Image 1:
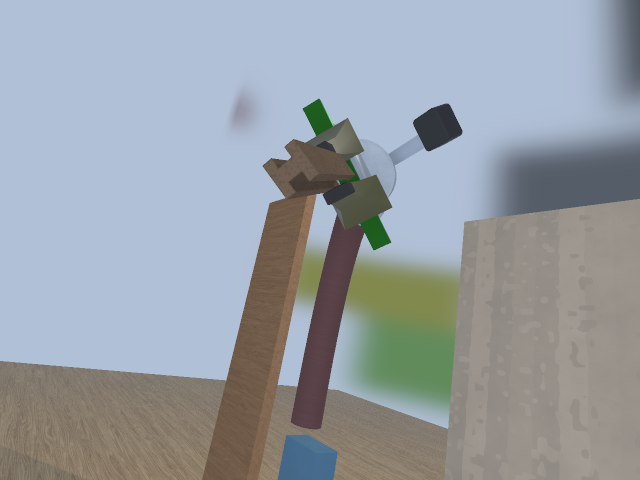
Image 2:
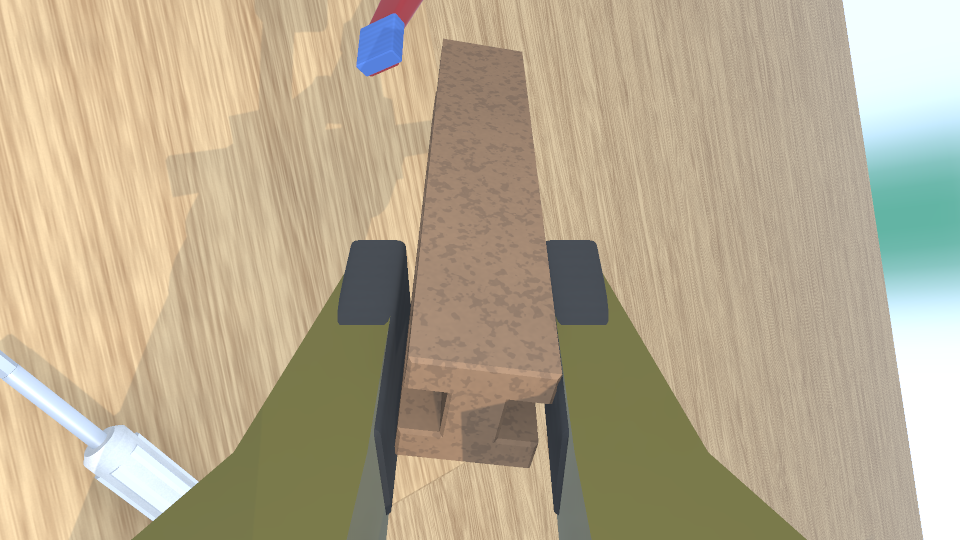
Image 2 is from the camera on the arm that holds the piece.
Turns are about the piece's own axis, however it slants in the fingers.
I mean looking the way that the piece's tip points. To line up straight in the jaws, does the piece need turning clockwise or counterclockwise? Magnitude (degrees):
counterclockwise, 10°
